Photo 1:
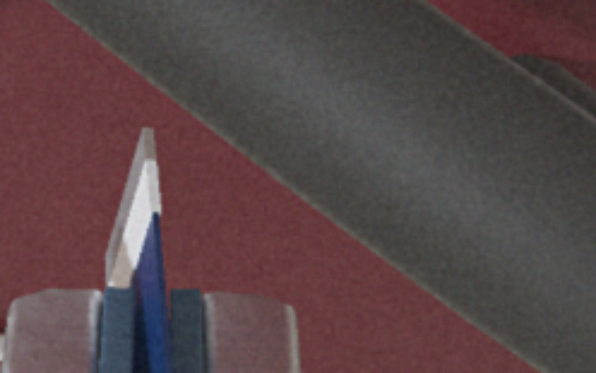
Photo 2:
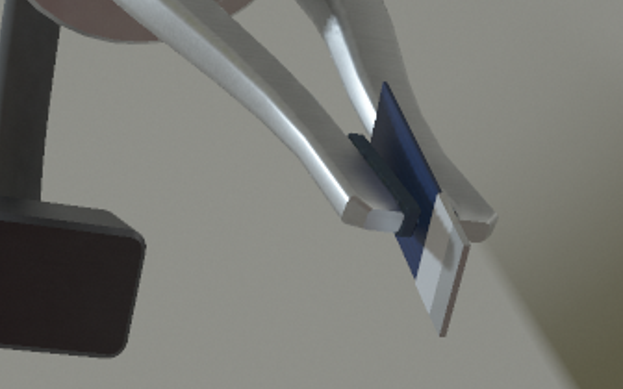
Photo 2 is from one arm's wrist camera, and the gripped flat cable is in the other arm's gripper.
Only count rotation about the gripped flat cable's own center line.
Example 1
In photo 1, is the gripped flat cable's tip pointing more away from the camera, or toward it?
away
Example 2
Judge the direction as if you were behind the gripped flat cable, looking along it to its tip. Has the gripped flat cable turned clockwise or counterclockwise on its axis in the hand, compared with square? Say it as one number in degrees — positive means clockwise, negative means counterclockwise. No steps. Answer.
13
